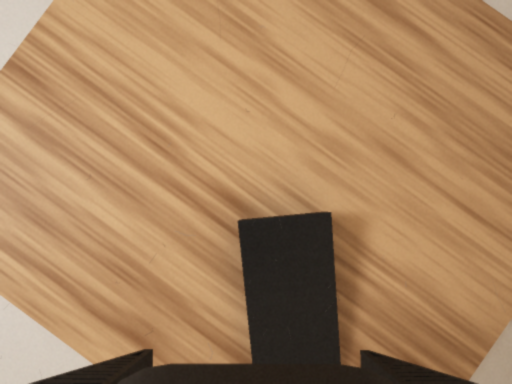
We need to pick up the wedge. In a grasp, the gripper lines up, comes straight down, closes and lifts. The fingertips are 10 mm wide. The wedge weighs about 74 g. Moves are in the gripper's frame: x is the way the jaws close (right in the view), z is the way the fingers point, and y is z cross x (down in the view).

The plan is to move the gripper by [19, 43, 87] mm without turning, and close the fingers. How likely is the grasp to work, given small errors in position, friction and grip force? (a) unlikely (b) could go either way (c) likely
a

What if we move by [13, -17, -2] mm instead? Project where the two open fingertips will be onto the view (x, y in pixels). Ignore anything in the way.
[186, 320] and [395, 321]
